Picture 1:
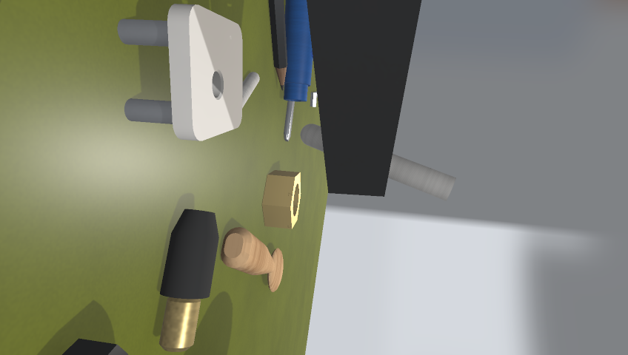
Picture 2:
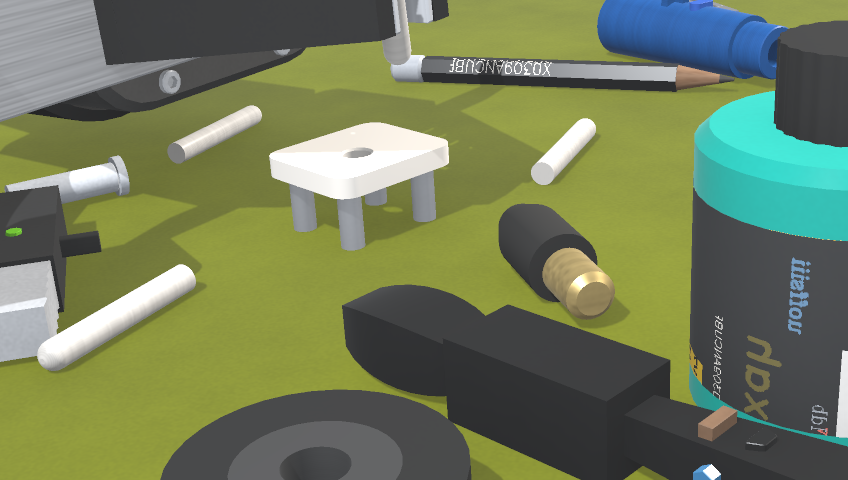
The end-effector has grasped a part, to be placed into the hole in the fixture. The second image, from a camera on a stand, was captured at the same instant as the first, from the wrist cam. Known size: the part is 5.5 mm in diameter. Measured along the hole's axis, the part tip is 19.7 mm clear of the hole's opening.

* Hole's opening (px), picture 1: (218, 84)
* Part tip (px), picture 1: (302, 131)
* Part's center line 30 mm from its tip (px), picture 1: (418, 176)
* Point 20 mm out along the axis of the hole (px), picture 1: (302, 89)
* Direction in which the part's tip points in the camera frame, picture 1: [-0.88, -0.38, 0.30]
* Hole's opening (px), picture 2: (356, 152)
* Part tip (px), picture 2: (399, 62)
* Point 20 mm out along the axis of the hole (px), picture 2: (348, 59)
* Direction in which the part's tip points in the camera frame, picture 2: [0.10, 0.72, 0.68]
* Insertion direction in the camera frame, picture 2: [0.06, 0.92, 0.38]
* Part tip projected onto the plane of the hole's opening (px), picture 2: (405, 156)
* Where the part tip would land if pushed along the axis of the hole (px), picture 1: (225, 125)
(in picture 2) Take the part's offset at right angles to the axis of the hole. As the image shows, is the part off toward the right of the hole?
Yes
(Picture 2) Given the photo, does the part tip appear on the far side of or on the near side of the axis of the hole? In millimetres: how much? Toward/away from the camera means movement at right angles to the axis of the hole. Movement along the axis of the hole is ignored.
Near side, 4.9 mm
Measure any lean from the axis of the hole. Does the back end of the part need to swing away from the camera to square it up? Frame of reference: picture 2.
Yes
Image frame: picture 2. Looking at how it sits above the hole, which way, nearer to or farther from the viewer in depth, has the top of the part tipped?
Toward the viewer
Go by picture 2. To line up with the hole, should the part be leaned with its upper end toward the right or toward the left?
Its upper end should be leaned toward the right.
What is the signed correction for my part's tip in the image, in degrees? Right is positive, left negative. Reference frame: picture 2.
-3.5°
